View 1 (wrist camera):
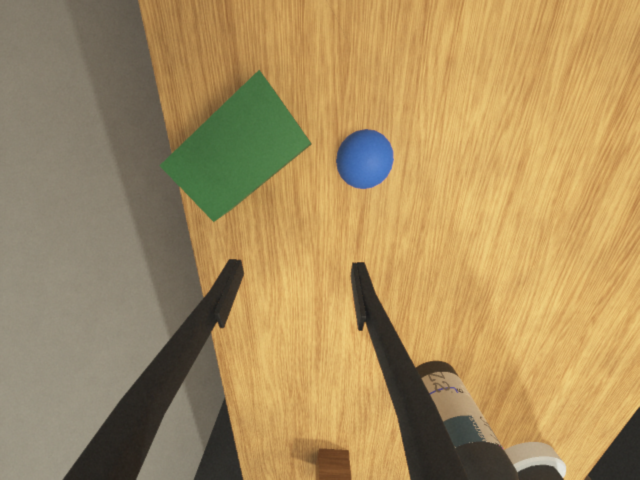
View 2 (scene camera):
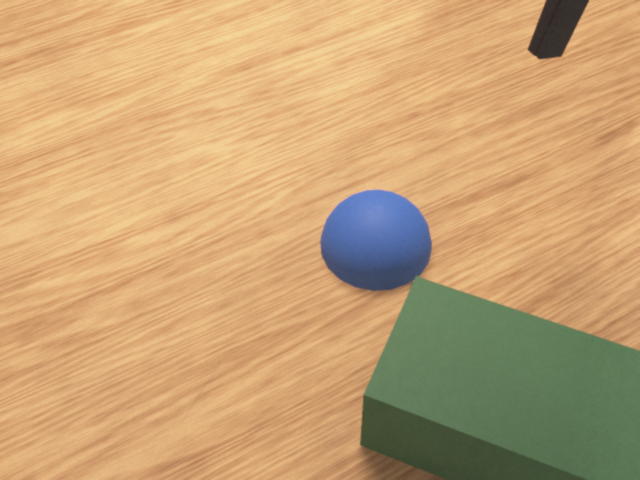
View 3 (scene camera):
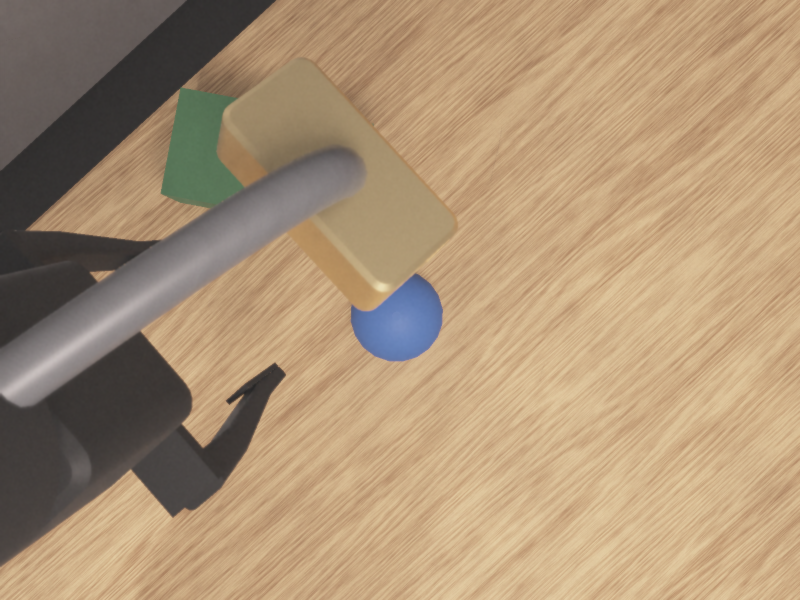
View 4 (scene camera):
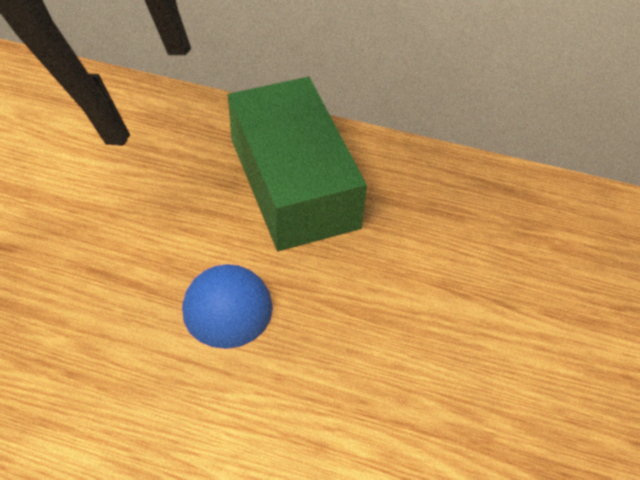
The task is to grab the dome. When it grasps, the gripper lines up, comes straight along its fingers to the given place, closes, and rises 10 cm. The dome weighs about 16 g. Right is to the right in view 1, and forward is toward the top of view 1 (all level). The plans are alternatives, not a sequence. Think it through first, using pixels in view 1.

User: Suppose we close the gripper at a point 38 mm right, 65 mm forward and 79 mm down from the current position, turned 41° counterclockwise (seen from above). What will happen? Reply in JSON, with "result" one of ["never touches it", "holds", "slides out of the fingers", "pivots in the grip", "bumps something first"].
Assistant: Open fingertips: [322, 167] and [385, 114]
Their height above the table: 12 mm
Way in: clear.
The fingers overlap it by 11 mm from their tips.
They meet a corner or a slope.
That's too steep for friction to hold.
Answer: {"result": "slides out of the fingers"}

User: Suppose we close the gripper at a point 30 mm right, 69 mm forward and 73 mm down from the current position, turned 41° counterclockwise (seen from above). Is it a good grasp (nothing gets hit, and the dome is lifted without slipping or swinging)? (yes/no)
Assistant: Open fingertips: [313, 163] and [377, 108]
Their height above the table: 17 mm
Way in: clear.
Between the pads: nothing. They close 2 mm to the side of it.
Answer: no
